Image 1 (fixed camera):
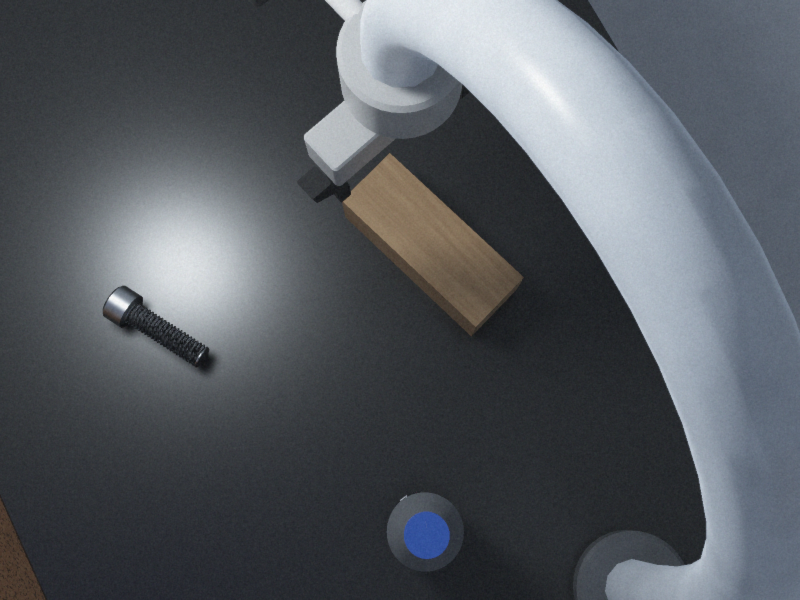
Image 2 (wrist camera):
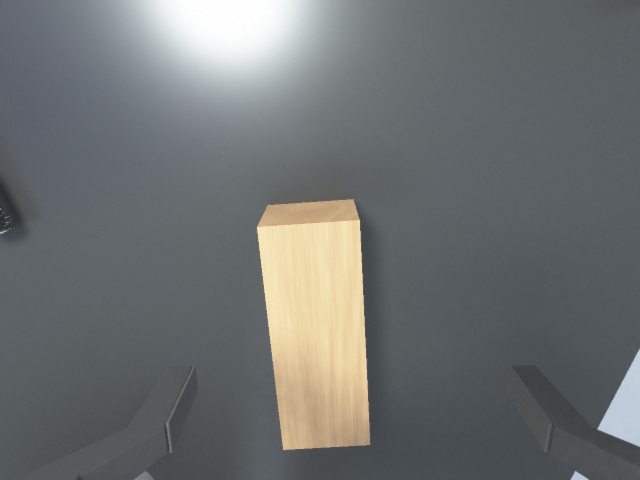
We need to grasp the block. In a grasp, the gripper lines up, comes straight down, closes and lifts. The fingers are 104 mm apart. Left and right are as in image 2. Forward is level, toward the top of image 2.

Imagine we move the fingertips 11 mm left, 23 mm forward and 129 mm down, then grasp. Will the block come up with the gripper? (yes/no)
yes
